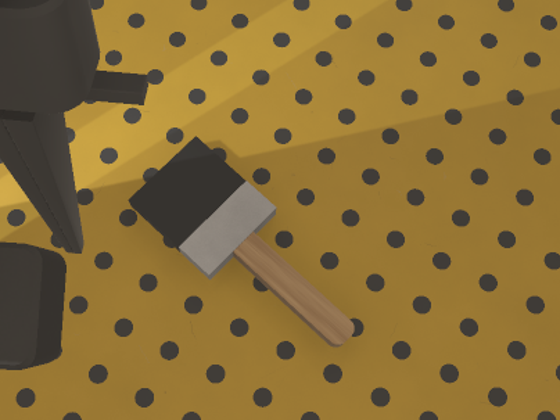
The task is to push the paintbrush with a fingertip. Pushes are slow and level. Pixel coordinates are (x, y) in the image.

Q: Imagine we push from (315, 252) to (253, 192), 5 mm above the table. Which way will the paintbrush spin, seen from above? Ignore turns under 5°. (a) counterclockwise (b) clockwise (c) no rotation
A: a
